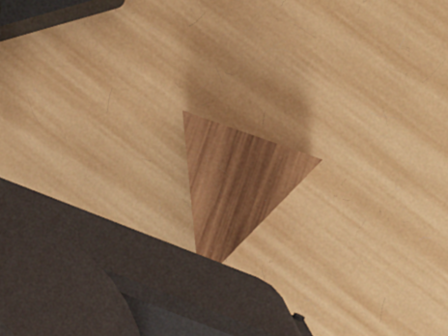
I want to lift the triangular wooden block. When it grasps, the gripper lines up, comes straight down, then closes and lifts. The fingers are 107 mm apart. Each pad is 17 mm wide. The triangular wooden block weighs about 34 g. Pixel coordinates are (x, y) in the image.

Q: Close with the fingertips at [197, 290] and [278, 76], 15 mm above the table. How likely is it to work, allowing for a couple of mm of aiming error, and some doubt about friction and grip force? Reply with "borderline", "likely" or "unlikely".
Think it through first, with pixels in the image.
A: Way in: clear.
The fingers overlap it by 8 mm from their tips.
Width at the pads: 71 mm
Once gripped, the pads press on it head-on.
Weight: about 34 g
Center of mass: [233, 184], 11 mm horizontally from the middle of where it's gripped
The pads can hold that.
Answer: likely
